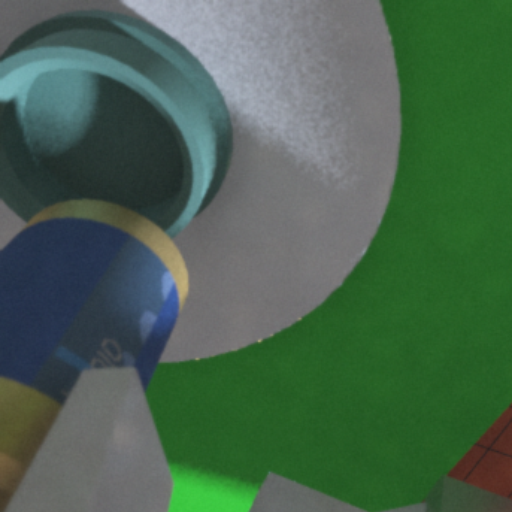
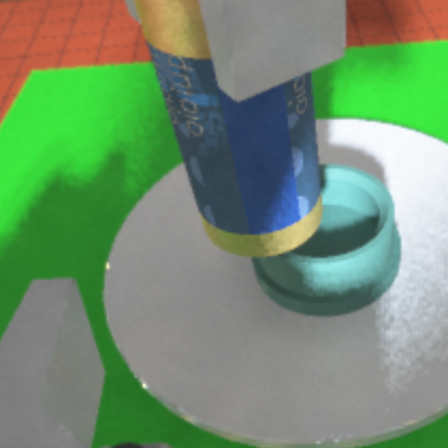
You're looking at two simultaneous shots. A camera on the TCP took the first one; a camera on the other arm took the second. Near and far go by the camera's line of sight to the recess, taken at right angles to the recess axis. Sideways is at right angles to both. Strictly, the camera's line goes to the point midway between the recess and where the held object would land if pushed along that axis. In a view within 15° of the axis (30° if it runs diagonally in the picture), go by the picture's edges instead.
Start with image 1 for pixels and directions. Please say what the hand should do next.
Shift the held bottle 12.0 mm left and 11.6 mm to the near side. Then guide it straight in.

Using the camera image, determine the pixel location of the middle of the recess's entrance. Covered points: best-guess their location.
(91, 159)

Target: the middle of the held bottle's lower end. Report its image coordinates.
(109, 266)

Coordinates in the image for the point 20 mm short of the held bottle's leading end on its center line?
(66, 331)

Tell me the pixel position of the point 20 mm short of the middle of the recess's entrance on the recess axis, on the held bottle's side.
(45, 210)

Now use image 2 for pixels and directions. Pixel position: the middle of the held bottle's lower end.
(264, 219)

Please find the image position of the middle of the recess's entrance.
(322, 209)

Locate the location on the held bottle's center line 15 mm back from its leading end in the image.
(254, 168)

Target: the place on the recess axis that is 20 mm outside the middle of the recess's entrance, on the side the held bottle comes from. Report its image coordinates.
(317, 144)

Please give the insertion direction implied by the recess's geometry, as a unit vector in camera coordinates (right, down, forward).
[0.04, 0.67, 0.74]

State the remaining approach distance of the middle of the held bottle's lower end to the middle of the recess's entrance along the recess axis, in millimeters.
7.4 mm

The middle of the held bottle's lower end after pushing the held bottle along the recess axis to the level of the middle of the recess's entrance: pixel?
(269, 241)

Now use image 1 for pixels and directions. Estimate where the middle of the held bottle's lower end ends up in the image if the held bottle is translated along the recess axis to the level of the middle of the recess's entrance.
(122, 246)
